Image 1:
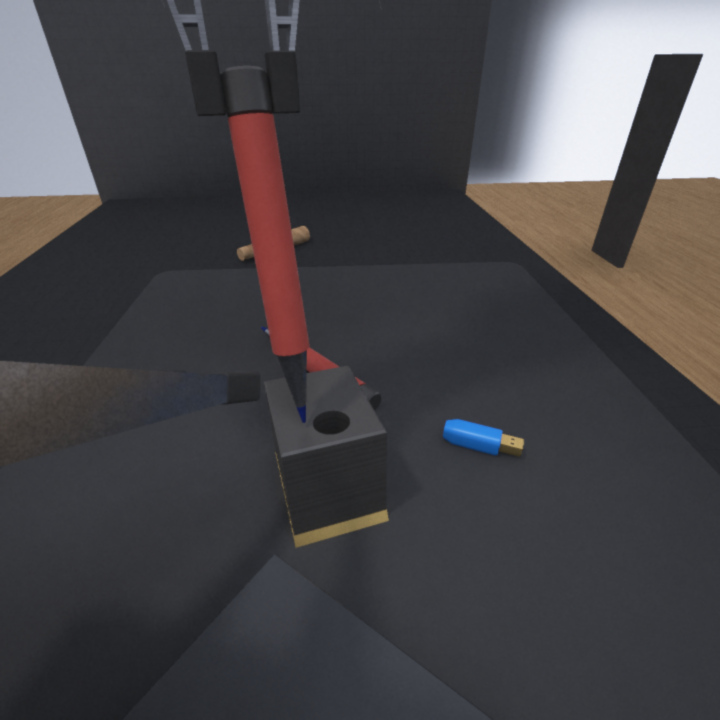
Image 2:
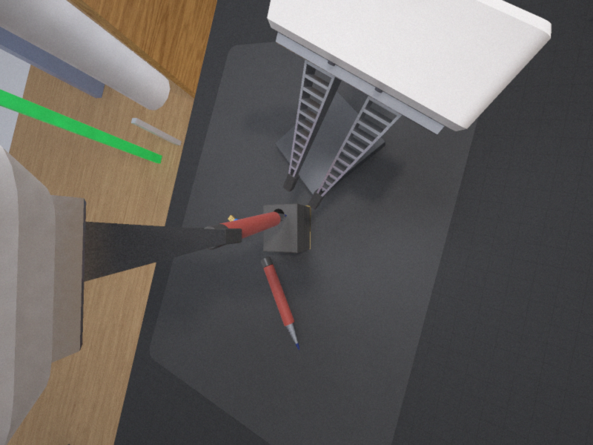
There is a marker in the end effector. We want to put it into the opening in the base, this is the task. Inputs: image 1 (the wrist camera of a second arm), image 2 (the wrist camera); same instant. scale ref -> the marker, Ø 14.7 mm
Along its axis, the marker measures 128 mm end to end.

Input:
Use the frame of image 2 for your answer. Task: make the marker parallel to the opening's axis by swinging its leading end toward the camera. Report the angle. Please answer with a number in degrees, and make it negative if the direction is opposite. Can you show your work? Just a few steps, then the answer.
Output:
Leading end at [286, 215]
50 mm back along its center line: [266, 221]
If it were straight, that would be at [265, 212]
The difference has a component of 2.2 px toward the camera
At about 0.92 px/mm, that's 2.2 / 0.92 = 2.4 mm
Its back end leans asin(2.4 / 50) = 3° that way, so its leading end points away from the camera
So: 3
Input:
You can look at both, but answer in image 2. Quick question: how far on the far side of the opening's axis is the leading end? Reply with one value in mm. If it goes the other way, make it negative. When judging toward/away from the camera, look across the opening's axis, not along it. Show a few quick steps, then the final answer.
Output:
Image 2: leading end at [286, 215], opening at [278, 215]
Image 1: leading end at [304, 422], opening at [331, 422]
Let g be the gap along the axis, d the offset away from image 2's camera, and s the offset downward in image 2
s ≈ -1.2 mm
In image 2 it looks -9.3 mm out along the axis: 0.44 g + 0.9 d = -9.3
In image 1 it looks 1.1 mm out along the axis: 0.78 g + 0.05 d + 0.63 s = 1.1
Solving: g = 3.1 mm, d = -11.9 mm
So: -11.9
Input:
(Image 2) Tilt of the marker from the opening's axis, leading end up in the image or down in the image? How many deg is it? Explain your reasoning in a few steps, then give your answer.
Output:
Leading end at [286, 215]
50 mm back along its center line: [266, 221]
If it were straight, that would be at [265, 212]
The difference has a component of 8.1 px down in the image
At about 1.05 px/mm, that's 8.1 / 1.05 = 7.7 mm
Its back end leans asin(7.7 / 50) = 9° that way, so its leading end points up in the image
So: up, 9°
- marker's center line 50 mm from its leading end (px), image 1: [284, 310]
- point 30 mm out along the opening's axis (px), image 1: [327, 364]
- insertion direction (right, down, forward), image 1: [0.03, 0.86, 0.51]
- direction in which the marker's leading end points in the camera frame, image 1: [0.10, 0.92, 0.38]
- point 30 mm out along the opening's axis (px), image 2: [266, 214]
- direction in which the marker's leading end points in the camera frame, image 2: [0.33, -0.14, 0.93]
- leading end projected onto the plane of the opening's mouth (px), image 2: [287, 215]
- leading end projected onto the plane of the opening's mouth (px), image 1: [304, 427]
